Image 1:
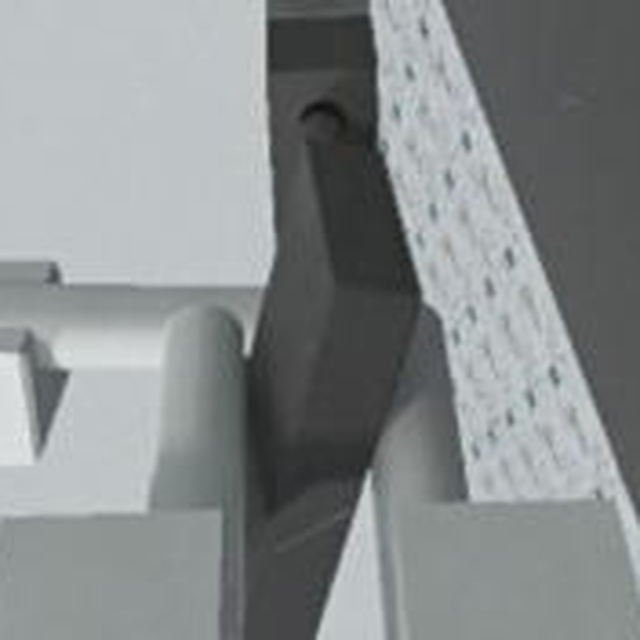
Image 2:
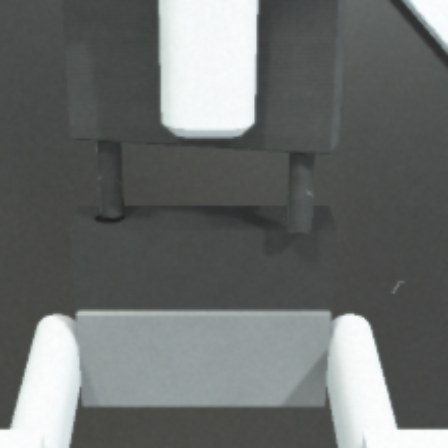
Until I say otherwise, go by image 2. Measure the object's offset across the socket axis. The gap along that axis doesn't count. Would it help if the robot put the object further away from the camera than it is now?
Yes
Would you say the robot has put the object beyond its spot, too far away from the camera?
No
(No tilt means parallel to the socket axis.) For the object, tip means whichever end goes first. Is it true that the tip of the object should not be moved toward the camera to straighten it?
Yes
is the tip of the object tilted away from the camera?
no
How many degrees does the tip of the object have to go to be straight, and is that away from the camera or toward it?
4°, away from the camera
